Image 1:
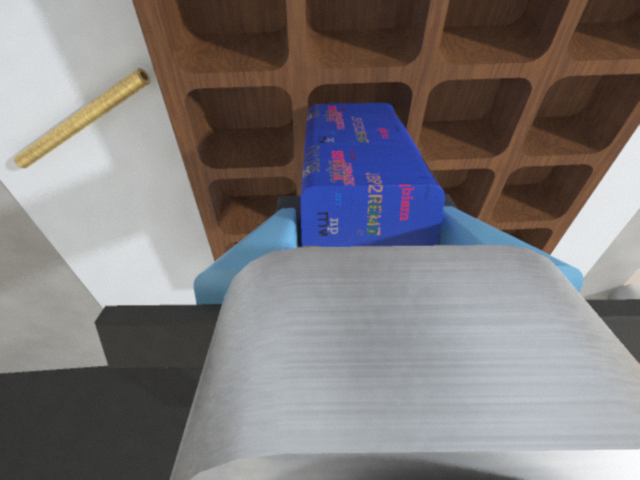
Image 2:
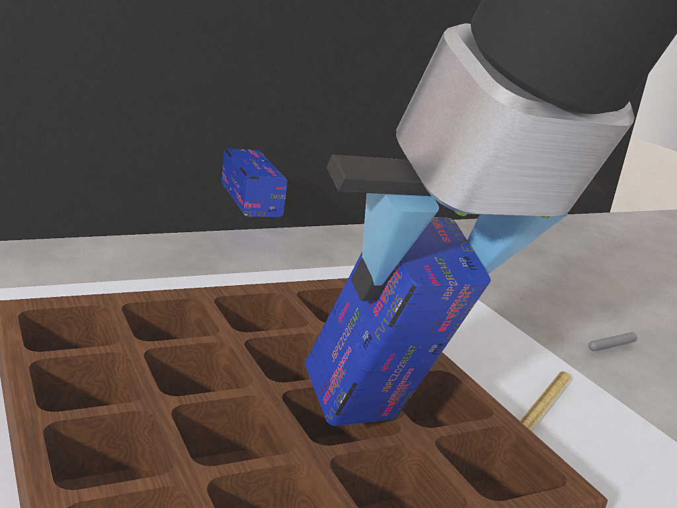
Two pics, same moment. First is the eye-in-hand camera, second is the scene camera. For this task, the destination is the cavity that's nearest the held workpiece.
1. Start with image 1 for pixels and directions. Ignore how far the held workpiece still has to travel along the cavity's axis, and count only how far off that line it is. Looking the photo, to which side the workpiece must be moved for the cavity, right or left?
Right
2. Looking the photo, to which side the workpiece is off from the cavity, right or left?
Left
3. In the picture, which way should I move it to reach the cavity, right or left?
right
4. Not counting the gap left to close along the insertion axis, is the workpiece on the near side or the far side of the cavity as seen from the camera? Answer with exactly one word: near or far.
far
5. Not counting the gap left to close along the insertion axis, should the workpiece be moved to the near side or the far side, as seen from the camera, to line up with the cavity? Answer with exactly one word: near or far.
near
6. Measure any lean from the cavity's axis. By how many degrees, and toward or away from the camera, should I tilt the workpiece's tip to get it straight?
23.5 degrees, toward the camera.
